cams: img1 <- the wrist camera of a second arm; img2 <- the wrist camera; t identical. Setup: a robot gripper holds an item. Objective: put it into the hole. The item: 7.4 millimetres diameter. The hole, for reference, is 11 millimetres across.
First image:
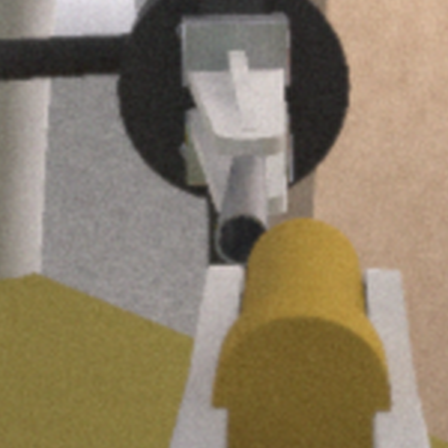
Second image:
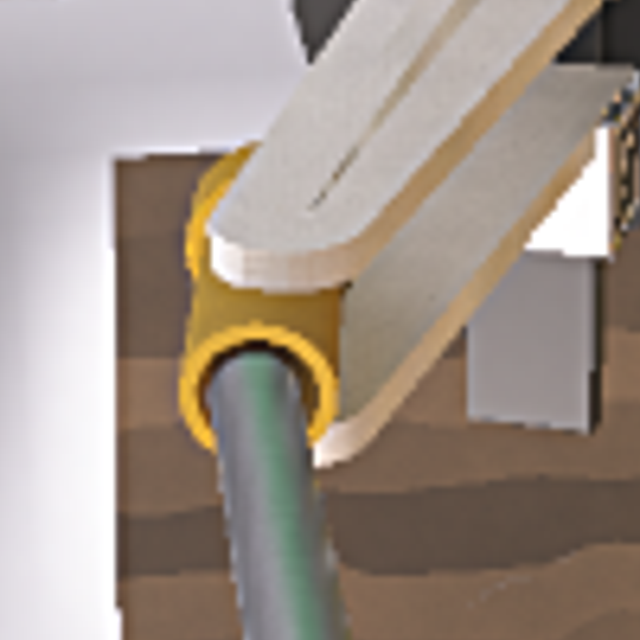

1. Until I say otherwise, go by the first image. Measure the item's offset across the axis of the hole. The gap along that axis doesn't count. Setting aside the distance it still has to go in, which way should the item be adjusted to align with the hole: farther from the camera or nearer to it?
Nearer
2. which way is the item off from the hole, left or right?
left
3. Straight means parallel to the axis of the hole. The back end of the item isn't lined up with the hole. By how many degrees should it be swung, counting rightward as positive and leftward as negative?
+2°
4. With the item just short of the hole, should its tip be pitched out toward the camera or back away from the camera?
Back away from the camera
